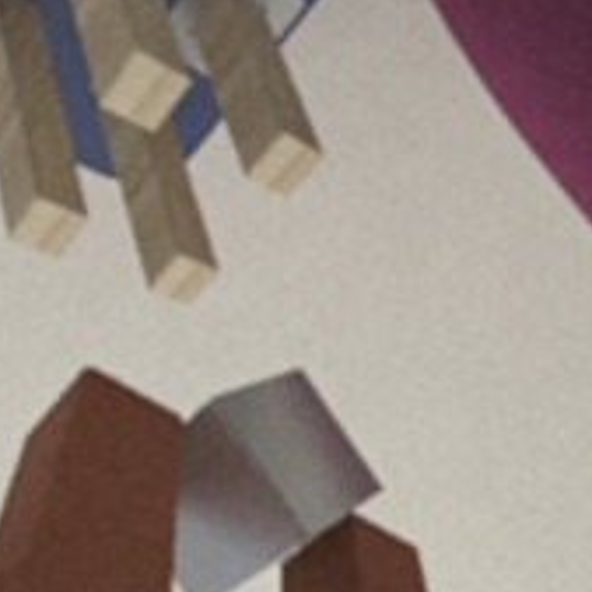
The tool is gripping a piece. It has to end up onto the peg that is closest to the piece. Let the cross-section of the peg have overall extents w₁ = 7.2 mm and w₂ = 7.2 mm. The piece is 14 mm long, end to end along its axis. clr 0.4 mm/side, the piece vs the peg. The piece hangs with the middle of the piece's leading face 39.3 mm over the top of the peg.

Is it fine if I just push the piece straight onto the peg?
Not yet. Tilt the piece's back end 17° left and 23° closer to the camera, pivoting on its leading end. Move the piece 4 mm right and 5 mm closer to the camera. Then slide it straight on.
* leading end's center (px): (207, 425)
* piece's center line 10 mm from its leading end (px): (266, 513)
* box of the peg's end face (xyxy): [99, 50, 191, 132]
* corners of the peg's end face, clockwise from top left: (137, 50), (191, 81), (153, 132), (99, 105)
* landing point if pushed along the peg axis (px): (125, 139)
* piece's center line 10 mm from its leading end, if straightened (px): (233, 516)
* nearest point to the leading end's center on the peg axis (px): (236, 385)
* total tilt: 28°
